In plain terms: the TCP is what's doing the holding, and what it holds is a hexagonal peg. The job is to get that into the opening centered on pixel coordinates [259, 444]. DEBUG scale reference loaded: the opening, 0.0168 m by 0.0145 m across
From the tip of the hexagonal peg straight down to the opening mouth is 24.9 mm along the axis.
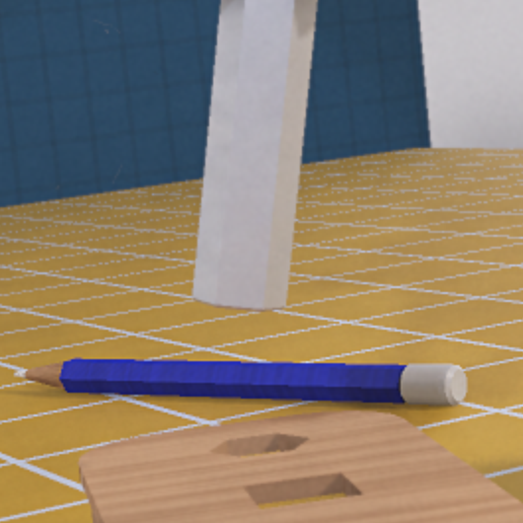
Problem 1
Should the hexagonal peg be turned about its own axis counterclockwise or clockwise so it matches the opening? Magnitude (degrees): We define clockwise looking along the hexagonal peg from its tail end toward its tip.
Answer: 10° counterclockwise

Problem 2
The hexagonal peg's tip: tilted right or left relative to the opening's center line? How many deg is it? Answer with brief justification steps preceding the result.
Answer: Tip at (238, 305)
30 mm back along its center line: (258, 109)
If it were straight, that would be at (218, 109)
The difference has a component of 40.0 px right
At about 6.61 px/mm, that's 40.0 / 6.61 = 6.1 mm
Its tail end leans asin(6.1 / 30) = 12° that way, so its tip points left
Final answer: 12° left

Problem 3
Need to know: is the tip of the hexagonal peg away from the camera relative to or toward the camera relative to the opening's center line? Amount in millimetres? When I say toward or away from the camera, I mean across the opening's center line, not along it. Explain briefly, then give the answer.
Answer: Tip at (238, 305), opening at (259, 444)
Gap along the axis ≈ 24.9 mm
Pushed straight in, it lands at (255, 463)
Its miss has a component of 17.8 px toward the camera
Scale that way ≈ 1.36 px/mm
Offset = 17.8 / 1.36 = 13.1 mm
Final answer: 13.1 mm toward
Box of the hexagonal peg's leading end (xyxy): [197, 298, 279, 311]
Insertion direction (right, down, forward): [0.11, 0.98, 0.14]
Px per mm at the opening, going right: 6.2
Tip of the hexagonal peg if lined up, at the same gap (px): (243, 293)
